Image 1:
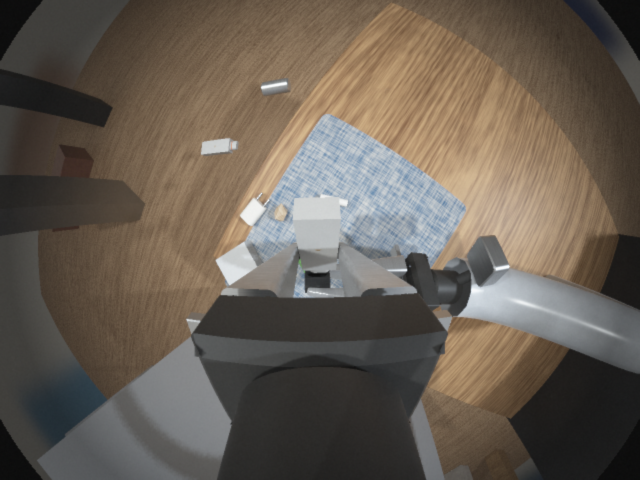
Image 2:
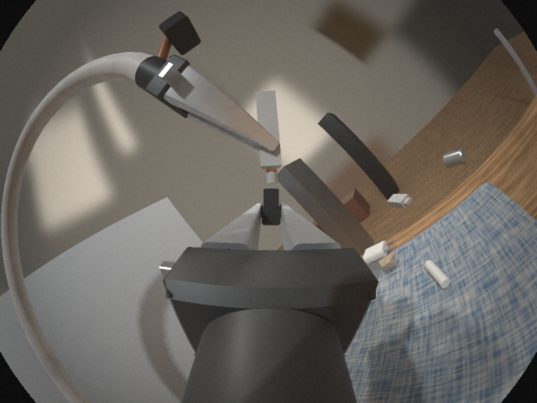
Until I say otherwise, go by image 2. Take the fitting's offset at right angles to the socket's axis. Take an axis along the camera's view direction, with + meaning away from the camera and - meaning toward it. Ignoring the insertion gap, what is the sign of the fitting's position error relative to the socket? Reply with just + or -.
-
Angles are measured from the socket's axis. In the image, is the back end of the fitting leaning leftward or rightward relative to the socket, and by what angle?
Leftward, 4°
